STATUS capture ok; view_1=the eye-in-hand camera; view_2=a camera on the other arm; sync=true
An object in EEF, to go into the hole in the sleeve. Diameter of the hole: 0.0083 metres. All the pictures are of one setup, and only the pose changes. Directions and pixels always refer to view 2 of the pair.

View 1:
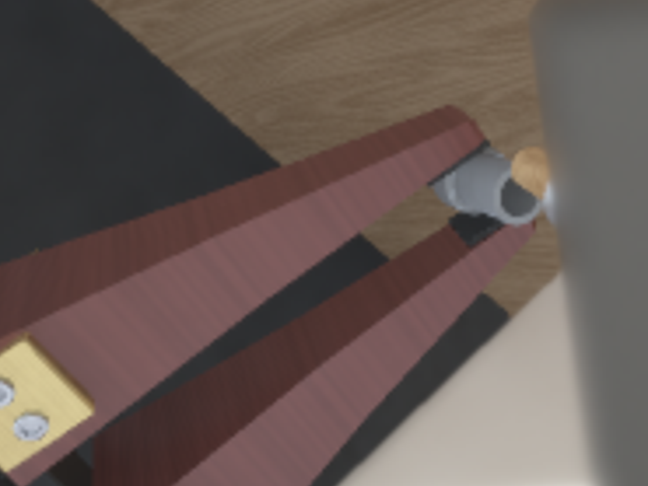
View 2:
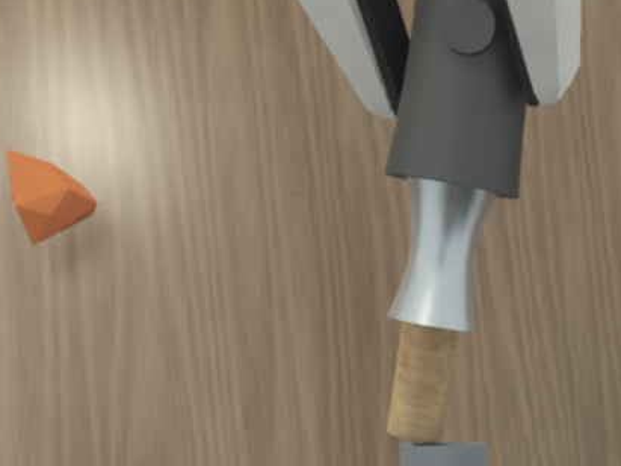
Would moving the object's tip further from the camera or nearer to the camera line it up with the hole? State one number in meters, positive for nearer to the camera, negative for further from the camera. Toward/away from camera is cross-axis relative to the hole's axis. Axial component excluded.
+0.0046
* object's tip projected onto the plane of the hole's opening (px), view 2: (414, 442)

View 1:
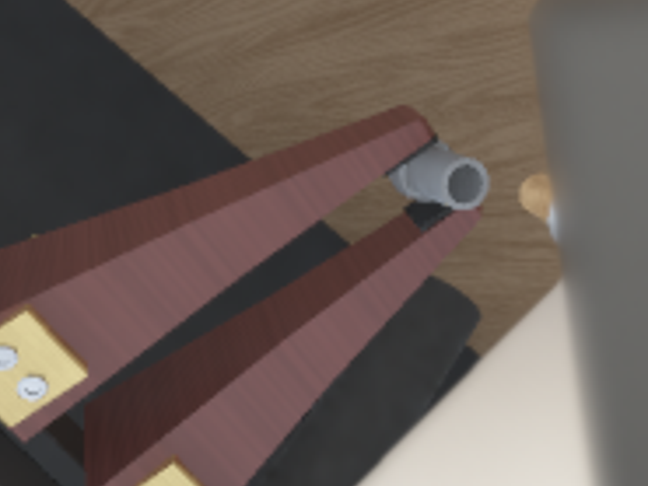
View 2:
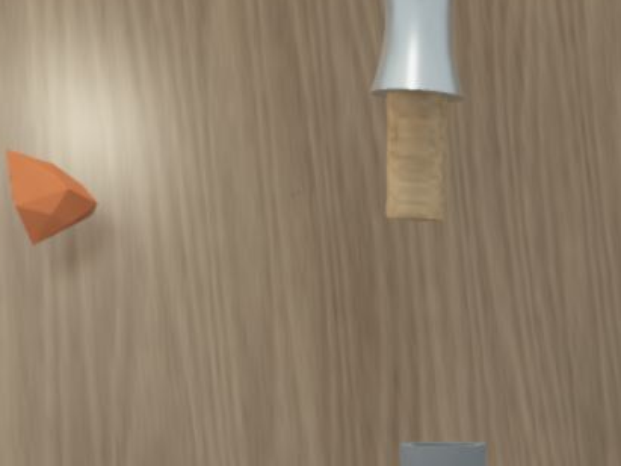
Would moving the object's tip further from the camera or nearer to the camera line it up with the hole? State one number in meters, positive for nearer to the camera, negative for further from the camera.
+0.0021
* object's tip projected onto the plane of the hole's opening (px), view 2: (419, 443)

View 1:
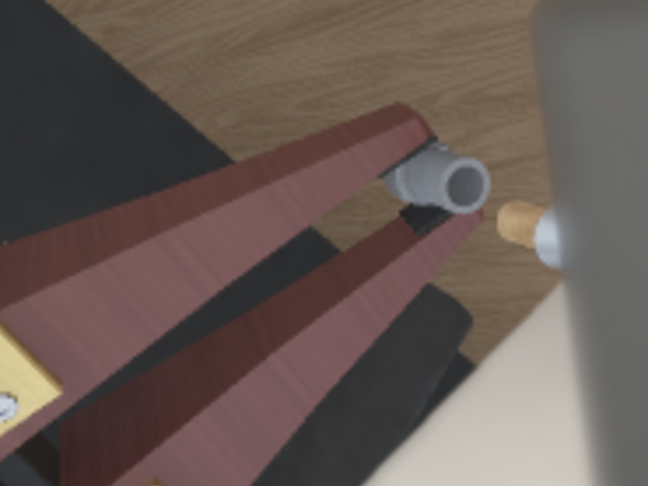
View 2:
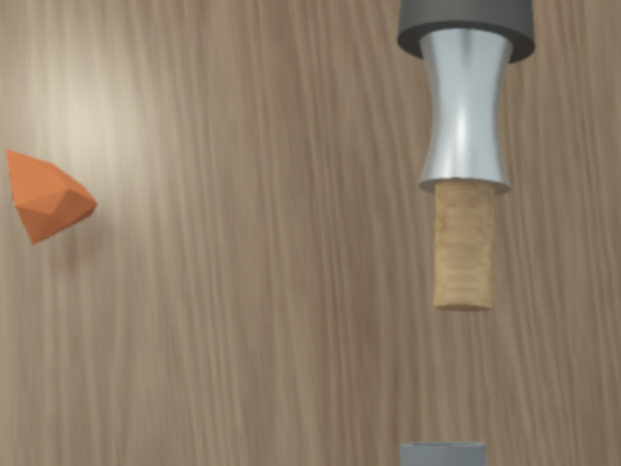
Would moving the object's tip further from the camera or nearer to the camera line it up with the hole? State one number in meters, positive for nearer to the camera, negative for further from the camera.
-0.0017
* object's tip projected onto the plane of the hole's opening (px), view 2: (465, 444)

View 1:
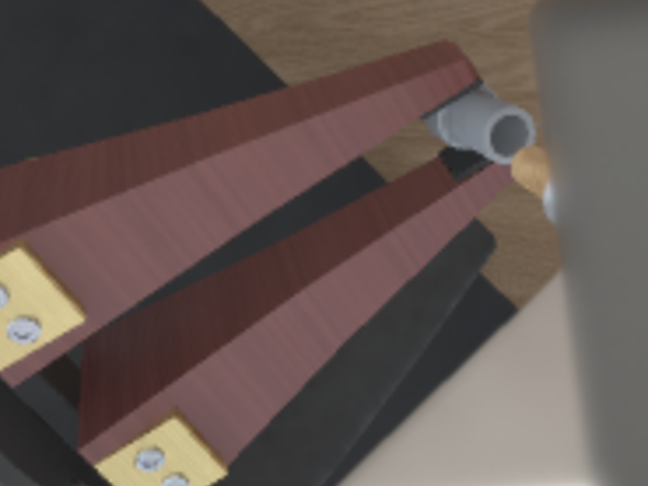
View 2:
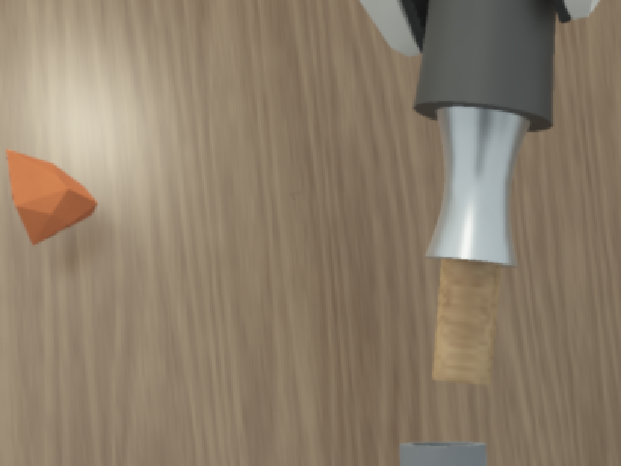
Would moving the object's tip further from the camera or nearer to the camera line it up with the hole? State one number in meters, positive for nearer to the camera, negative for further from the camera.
-0.0023
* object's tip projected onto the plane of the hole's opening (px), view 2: (461, 445)

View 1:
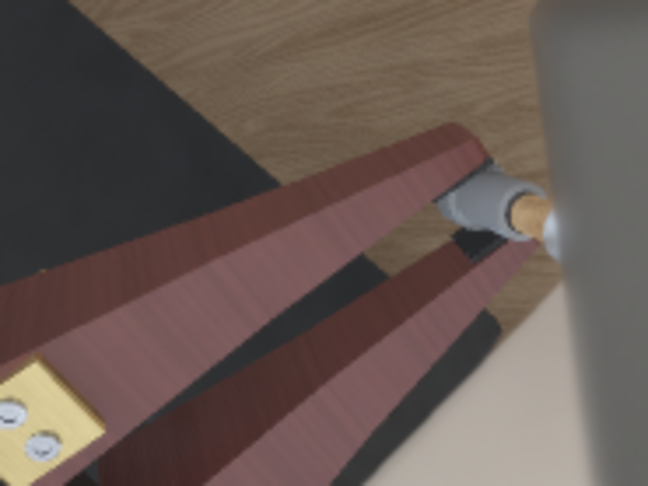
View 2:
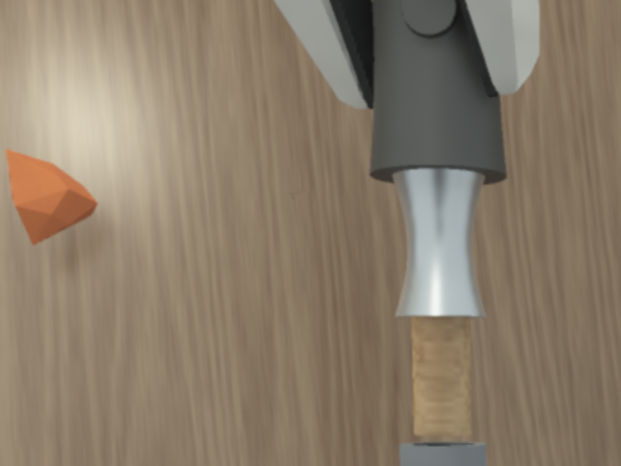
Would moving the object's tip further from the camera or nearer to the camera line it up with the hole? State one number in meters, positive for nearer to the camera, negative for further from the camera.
0.0000
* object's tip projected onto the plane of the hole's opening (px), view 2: (443, 444)
